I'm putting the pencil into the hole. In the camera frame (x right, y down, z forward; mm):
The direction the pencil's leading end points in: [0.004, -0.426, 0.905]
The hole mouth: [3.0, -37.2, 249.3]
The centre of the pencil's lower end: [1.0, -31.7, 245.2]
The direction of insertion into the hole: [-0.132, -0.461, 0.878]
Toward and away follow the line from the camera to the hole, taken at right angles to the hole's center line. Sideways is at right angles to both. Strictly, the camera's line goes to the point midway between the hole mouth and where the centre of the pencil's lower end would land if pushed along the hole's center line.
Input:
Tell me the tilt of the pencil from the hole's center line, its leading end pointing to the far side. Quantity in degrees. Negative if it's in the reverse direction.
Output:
5

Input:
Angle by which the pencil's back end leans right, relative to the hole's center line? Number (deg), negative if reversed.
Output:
-6

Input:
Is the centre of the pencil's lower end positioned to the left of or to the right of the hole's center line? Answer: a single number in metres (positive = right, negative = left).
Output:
-0.0036

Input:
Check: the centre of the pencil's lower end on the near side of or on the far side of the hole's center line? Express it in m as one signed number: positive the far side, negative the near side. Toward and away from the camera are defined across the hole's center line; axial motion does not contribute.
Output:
0.0017
